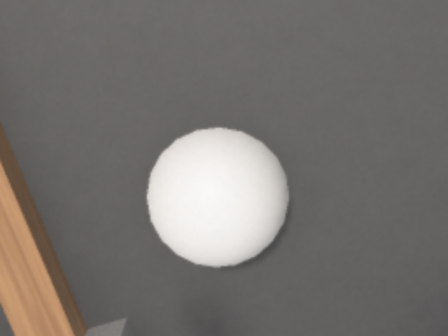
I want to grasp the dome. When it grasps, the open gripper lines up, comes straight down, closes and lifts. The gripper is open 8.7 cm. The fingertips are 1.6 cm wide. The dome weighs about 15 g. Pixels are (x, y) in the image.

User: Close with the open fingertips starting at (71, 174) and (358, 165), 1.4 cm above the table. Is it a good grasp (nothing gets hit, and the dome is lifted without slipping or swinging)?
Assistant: No
